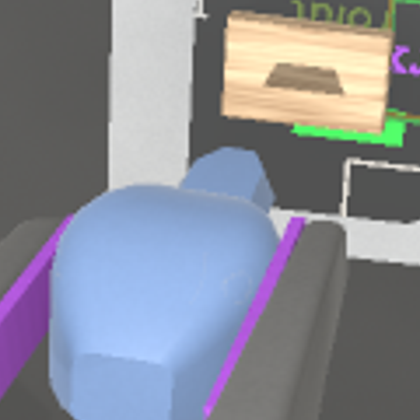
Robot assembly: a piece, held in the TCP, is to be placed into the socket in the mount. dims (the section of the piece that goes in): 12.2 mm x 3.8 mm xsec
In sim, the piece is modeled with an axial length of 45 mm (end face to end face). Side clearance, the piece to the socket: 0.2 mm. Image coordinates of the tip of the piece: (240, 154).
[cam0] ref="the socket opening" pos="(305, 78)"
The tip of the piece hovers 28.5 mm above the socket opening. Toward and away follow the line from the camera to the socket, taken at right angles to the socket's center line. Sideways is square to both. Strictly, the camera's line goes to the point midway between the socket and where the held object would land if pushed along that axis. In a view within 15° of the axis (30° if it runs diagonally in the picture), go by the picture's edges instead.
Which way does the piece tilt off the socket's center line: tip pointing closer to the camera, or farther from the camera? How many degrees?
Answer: 5.9 deg closer
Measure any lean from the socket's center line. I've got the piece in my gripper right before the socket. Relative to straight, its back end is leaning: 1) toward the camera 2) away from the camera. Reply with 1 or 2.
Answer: 2
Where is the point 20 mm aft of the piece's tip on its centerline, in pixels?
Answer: (195, 244)
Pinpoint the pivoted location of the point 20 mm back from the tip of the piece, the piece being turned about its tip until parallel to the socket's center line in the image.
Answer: (195, 227)
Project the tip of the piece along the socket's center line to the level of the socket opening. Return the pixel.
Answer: (288, 75)
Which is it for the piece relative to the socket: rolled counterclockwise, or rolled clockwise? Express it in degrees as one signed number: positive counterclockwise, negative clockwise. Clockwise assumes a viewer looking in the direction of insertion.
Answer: -3.5
